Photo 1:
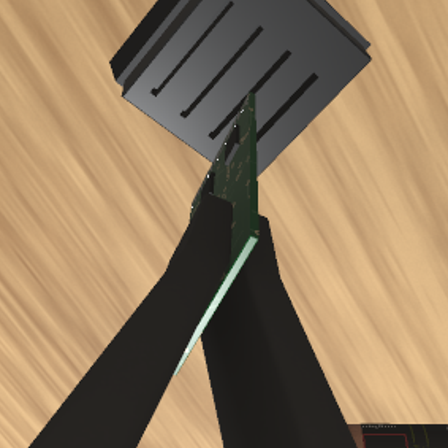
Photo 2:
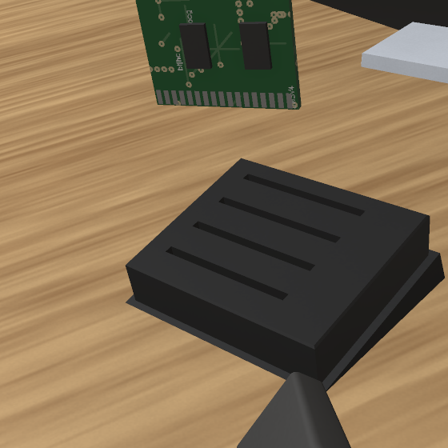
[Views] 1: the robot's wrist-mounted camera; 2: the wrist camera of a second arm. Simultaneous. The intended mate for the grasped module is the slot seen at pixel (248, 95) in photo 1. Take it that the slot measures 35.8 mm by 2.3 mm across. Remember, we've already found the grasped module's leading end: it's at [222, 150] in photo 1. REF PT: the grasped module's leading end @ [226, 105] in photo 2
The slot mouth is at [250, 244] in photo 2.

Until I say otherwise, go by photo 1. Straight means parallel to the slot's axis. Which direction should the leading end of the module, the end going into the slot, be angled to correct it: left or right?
left
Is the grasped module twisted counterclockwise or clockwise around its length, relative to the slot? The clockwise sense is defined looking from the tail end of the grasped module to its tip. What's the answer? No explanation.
counterclockwise
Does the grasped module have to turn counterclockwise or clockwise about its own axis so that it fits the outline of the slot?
clockwise
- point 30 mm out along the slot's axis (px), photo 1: [258, 139]
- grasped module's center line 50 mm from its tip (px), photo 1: [213, 267]
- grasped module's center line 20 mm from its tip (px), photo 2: [213, 22]
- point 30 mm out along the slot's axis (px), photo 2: [235, 144]
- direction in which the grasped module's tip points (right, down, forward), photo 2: [0.22, 0.75, 0.62]
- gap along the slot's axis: 34.4 mm
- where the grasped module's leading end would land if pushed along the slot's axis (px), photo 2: [244, 220]
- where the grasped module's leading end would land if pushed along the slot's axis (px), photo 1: [216, 99]
